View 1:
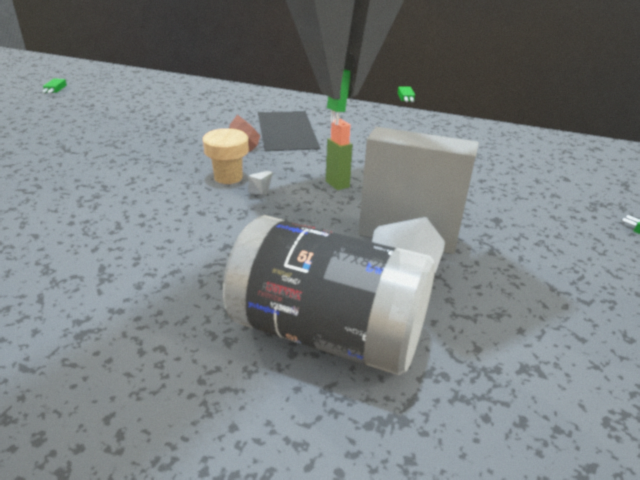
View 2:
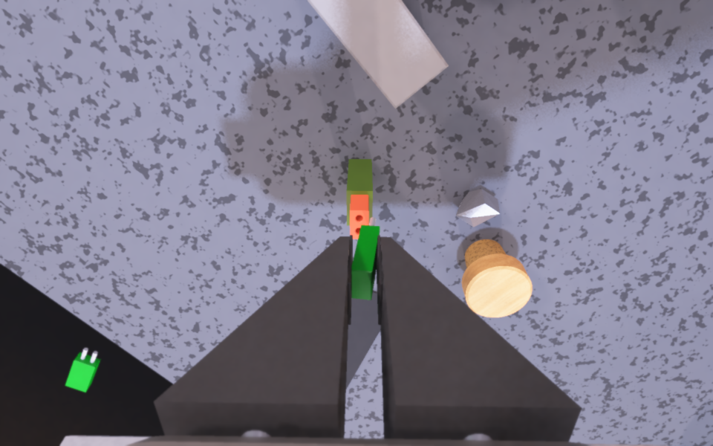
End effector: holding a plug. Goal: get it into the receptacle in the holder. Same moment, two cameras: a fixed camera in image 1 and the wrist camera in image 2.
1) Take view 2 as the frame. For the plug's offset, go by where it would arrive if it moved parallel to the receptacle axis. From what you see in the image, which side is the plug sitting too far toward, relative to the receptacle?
The right
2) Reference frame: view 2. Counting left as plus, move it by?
5 mm
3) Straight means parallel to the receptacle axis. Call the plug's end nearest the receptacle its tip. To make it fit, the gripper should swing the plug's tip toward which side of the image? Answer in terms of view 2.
Left
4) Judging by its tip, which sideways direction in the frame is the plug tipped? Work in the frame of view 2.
Right
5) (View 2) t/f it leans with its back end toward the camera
false
